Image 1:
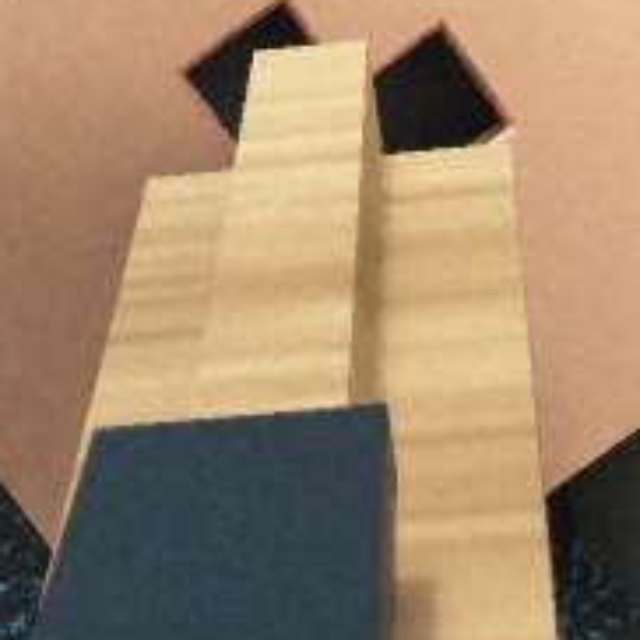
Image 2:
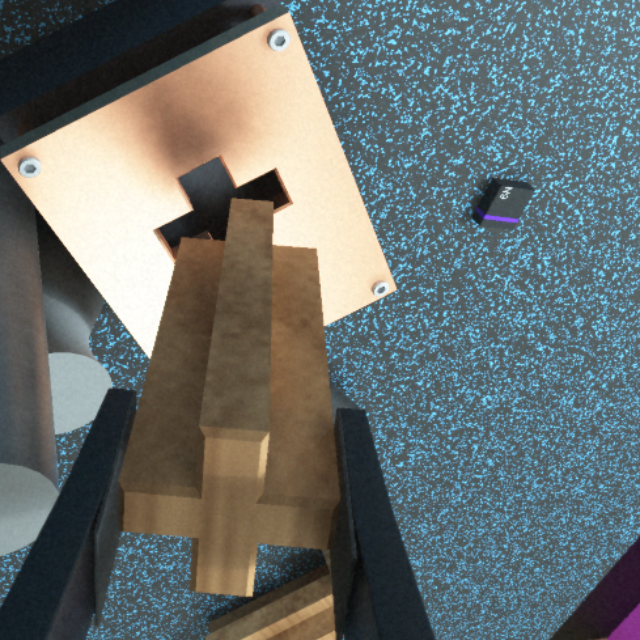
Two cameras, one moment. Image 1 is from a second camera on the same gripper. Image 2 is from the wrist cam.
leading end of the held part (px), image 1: (335, 204)
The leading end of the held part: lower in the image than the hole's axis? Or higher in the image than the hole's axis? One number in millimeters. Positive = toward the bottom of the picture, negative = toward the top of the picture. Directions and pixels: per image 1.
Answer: -0.6
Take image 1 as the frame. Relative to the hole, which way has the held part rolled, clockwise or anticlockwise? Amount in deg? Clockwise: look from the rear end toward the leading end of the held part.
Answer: clockwise, 27 degrees
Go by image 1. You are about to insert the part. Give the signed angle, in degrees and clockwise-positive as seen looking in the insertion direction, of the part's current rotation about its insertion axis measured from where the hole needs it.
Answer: +27°
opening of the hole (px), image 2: (224, 216)
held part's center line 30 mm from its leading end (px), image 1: (323, 361)
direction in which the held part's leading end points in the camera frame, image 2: [0.05, -0.39, 0.92]
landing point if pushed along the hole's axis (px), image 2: (227, 212)
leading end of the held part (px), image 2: (247, 258)
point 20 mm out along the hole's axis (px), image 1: (348, 205)
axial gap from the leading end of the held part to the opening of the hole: 23.2 mm
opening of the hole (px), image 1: (334, 179)
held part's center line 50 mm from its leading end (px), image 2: (239, 367)
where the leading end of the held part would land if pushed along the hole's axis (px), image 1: (319, 174)
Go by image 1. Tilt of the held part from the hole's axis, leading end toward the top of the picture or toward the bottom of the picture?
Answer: up
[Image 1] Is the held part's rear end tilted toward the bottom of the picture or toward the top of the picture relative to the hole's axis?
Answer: down
